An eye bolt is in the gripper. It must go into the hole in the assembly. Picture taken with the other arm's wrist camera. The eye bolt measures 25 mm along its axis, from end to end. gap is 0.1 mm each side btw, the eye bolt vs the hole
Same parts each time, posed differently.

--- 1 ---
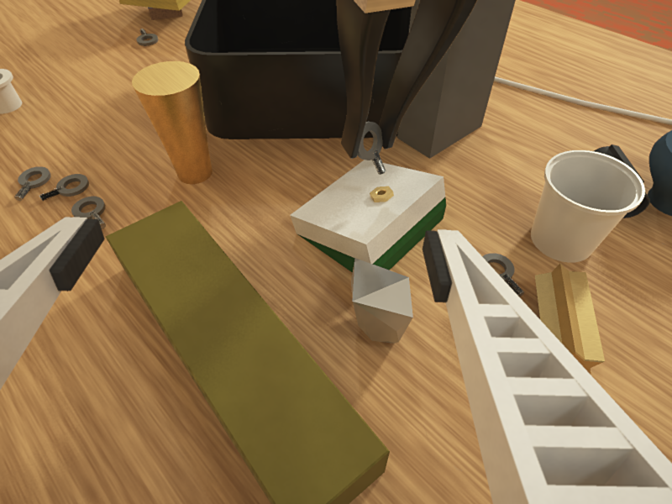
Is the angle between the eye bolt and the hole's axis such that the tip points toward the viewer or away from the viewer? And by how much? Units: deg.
away, 3°
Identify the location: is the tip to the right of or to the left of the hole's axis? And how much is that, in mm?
right, 2.1 mm
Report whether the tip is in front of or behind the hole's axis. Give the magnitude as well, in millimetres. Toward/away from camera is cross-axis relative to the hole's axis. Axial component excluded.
in front, 1.4 mm
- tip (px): (381, 172)
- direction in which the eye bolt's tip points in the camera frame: [0.40, 0.68, 0.61]

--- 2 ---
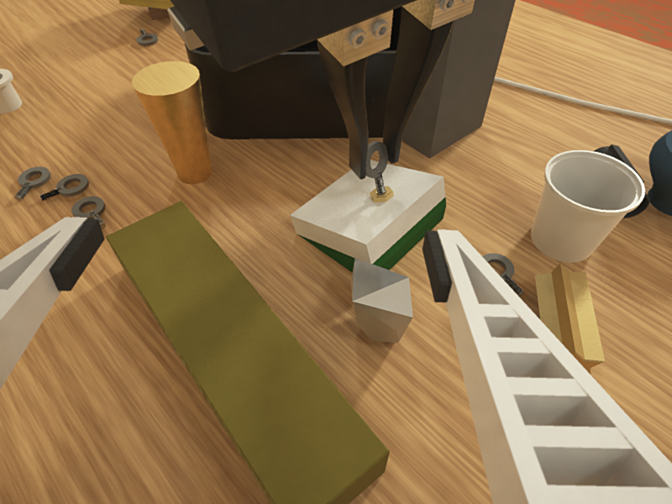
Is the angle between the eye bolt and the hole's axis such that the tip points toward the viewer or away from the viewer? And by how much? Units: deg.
0°
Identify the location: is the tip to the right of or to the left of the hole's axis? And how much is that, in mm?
0.0 mm
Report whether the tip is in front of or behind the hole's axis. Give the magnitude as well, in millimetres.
0.0 mm
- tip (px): (381, 191)
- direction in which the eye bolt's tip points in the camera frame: [0.22, 0.77, 0.60]

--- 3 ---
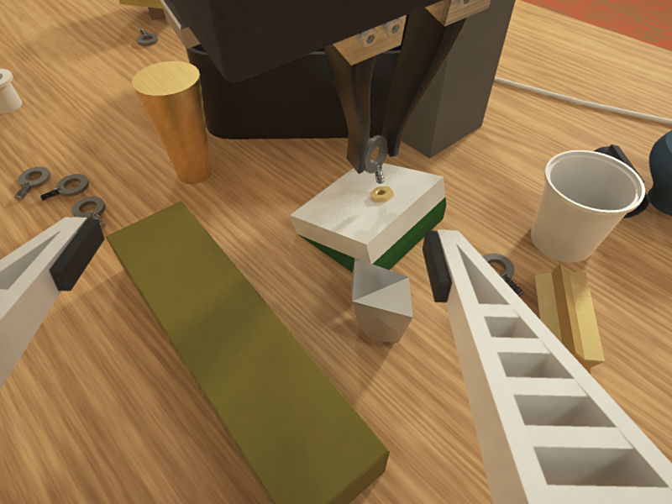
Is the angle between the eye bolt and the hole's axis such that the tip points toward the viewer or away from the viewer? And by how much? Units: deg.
away, 17°
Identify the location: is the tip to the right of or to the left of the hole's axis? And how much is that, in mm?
right, 0.7 mm
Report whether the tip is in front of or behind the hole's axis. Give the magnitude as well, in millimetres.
in front, 1.8 mm
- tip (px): (380, 180)
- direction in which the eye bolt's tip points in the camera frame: [0.22, 0.54, 0.81]

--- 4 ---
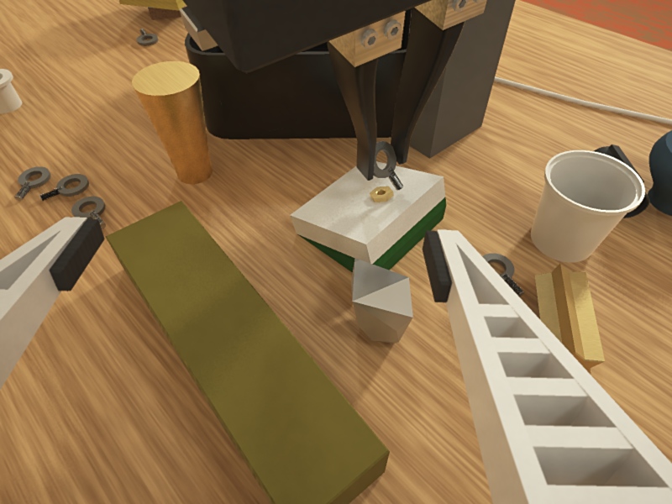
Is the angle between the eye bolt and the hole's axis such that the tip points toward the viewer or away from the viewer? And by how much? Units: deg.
toward, 1°
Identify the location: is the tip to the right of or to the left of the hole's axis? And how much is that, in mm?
right, 8.9 mm
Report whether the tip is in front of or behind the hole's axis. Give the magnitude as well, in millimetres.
in front, 0.8 mm
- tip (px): (399, 187)
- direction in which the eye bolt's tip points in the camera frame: [0.55, 0.67, 0.51]

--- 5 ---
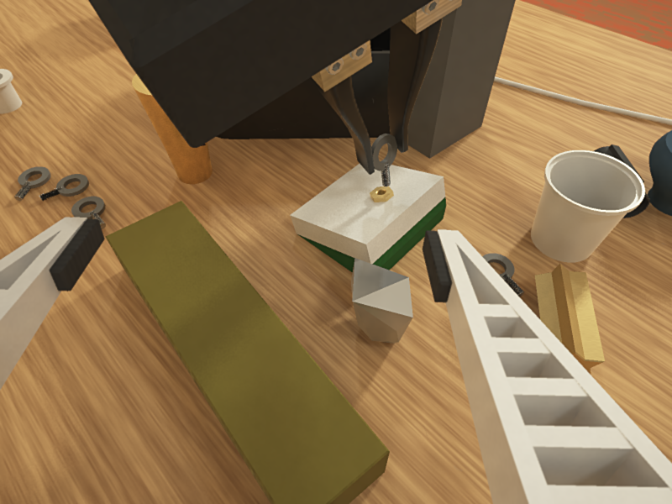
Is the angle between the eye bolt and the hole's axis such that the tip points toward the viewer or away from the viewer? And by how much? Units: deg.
away, 4°
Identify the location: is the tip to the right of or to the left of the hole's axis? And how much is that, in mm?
right, 3.1 mm
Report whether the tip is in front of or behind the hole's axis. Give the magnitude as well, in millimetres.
in front, 1.1 mm
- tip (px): (386, 184)
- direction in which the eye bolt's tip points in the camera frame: [0.15, 0.73, 0.66]

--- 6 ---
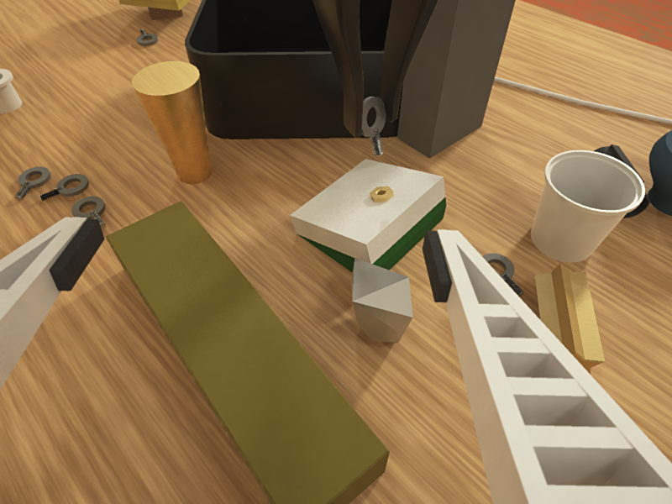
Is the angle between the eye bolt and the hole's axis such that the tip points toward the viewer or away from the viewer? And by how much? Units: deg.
0°
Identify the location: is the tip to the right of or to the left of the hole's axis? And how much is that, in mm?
right, 2.1 mm
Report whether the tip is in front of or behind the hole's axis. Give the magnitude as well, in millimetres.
in front, 3.7 mm
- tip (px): (378, 153)
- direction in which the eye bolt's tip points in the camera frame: [0.22, 0.77, 0.60]
